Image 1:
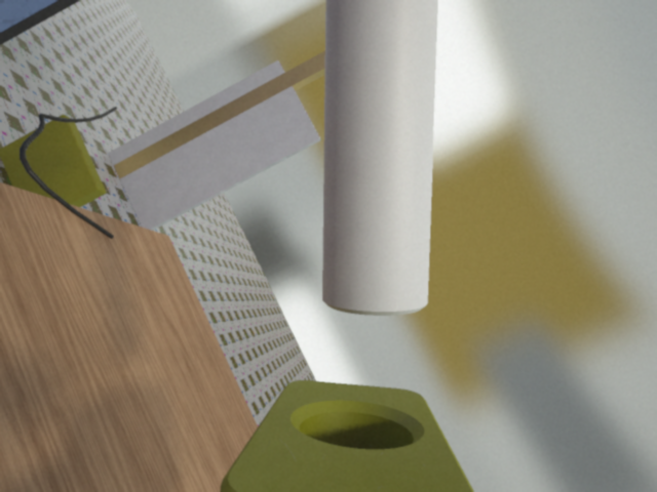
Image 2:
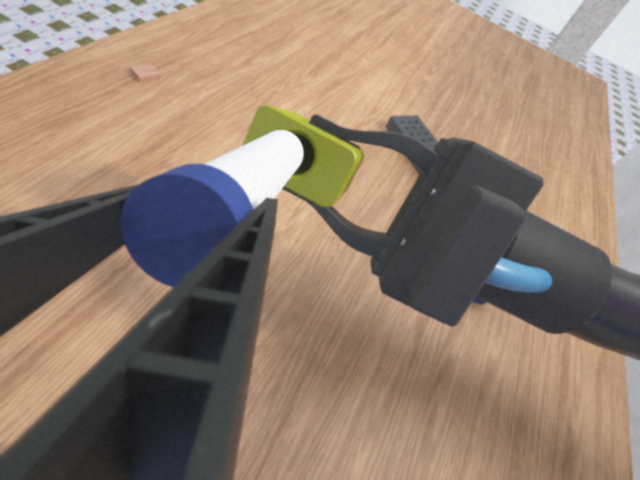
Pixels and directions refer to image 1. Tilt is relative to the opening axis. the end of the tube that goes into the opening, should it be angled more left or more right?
left

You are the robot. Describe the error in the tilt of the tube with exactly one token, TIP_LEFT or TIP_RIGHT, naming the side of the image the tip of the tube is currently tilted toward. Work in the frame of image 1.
TIP_RIGHT

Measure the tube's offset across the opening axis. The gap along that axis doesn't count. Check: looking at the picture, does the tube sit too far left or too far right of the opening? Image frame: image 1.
Too far right

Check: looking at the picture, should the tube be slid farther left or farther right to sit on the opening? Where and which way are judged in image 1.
Farther left

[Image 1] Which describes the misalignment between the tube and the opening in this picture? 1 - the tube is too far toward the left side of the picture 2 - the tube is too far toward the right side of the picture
2

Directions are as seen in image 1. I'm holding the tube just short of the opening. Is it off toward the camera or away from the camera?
It's off away from the camera.

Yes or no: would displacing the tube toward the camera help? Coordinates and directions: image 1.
Yes

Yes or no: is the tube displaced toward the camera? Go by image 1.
No

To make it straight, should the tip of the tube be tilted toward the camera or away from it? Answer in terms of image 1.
The tip should be tilted 8° toward the camera.

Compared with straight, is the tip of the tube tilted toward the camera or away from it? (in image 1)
The tip is tilted 8° away from the camera.
